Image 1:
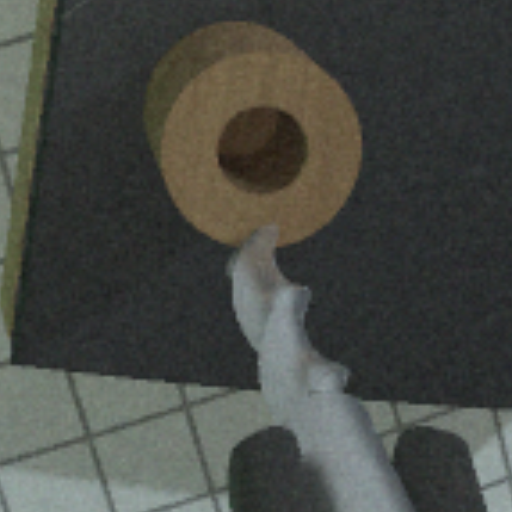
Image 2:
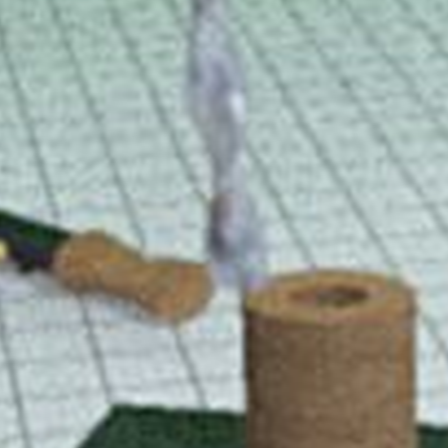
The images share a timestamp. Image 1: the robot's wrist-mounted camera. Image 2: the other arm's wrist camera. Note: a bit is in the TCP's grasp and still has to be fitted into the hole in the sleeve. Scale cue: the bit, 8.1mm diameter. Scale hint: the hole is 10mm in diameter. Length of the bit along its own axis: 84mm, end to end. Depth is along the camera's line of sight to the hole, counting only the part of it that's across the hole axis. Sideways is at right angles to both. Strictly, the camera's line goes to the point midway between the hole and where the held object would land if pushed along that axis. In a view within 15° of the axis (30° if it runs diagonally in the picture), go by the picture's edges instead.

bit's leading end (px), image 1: [253, 251]
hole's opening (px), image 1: [262, 151]
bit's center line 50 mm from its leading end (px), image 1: [331, 447]
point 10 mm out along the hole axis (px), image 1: [275, 170]
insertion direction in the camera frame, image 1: [-0.07, -0.02, 1.00]
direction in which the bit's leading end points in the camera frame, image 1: [-0.07, -0.10, 0.99]
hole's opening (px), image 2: [329, 294]
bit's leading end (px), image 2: [239, 287]
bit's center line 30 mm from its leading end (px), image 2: [212, 52]
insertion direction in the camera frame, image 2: [-0.04, 0.93, 0.37]
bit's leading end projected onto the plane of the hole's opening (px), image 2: [239, 290]
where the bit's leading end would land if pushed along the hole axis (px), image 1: [252, 250]
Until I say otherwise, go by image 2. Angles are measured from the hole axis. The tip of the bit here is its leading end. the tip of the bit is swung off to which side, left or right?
right
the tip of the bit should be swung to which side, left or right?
left
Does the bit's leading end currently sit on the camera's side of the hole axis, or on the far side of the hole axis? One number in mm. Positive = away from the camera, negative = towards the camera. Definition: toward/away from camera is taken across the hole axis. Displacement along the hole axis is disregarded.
2.1
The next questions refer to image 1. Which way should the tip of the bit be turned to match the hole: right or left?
Left
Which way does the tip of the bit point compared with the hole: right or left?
Right
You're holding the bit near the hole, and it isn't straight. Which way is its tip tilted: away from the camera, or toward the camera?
toward
